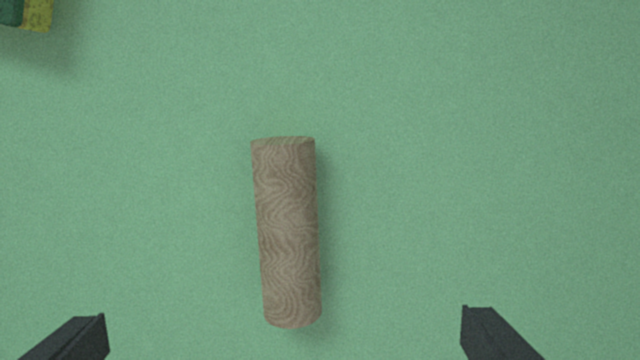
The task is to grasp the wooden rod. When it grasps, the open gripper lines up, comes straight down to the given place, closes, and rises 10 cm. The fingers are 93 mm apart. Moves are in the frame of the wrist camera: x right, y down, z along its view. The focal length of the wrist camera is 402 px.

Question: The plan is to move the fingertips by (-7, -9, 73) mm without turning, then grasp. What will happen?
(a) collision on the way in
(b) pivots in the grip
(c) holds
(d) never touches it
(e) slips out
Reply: d

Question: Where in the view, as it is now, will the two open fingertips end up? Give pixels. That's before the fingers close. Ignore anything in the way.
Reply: (177, 249) and (387, 245)

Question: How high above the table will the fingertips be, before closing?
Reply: 38 mm

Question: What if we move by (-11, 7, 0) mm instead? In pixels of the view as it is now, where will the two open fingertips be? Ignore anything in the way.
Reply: (66, 358) and (418, 350)
